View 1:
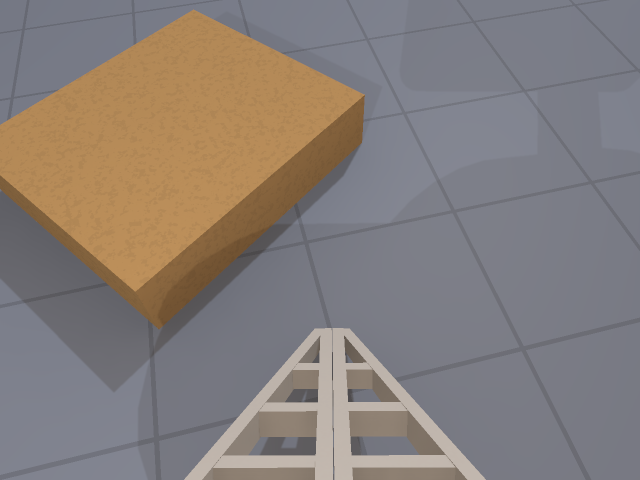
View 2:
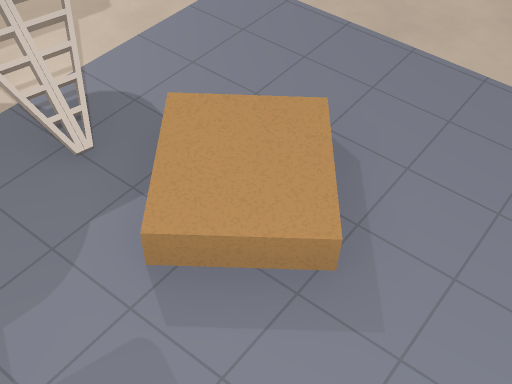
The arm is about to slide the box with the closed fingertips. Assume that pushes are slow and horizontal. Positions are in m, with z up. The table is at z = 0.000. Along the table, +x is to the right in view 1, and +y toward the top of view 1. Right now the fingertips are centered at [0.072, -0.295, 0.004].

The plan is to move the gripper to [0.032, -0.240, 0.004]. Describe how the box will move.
It slides along with almost no turn.

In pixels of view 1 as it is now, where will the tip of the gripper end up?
[211, 190]

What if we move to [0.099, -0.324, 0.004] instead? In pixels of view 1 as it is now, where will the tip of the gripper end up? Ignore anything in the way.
[441, 444]

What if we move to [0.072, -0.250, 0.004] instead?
[330, 210]

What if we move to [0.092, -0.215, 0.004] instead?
[382, 137]
